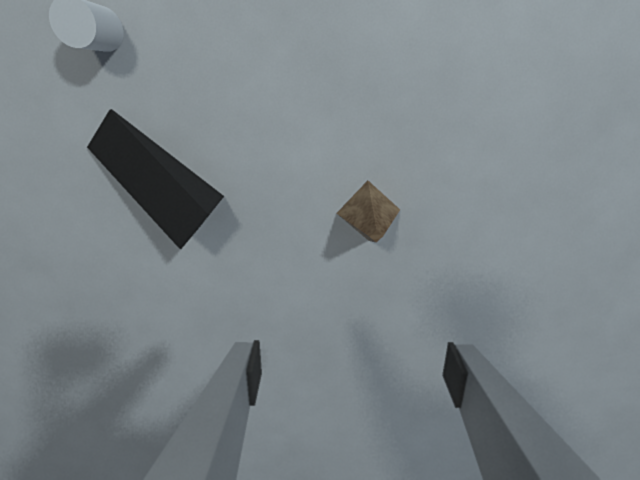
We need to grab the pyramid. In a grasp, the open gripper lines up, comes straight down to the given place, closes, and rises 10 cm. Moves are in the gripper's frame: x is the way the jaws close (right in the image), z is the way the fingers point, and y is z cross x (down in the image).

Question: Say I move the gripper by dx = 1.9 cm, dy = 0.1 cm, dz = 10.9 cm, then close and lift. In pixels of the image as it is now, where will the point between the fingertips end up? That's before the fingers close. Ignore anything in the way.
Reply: [371, 235]

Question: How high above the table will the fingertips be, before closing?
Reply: 4.1 cm

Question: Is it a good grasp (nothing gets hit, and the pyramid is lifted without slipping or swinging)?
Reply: Yes.

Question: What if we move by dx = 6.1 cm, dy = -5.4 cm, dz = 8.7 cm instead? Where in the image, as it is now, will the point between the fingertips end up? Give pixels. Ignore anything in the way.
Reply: [468, 148]

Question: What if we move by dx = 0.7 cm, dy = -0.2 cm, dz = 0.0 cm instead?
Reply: [373, 352]

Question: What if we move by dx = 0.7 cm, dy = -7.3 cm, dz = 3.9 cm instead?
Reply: [374, 116]

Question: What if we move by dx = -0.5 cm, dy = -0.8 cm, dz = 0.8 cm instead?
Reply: [336, 324]

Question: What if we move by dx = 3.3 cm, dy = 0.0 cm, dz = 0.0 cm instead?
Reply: [451, 358]

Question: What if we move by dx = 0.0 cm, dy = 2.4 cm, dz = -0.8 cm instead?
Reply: [351, 429]

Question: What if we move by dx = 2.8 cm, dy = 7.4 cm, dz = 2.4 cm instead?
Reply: [401, 448]

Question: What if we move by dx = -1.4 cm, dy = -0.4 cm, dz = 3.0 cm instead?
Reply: [314, 299]
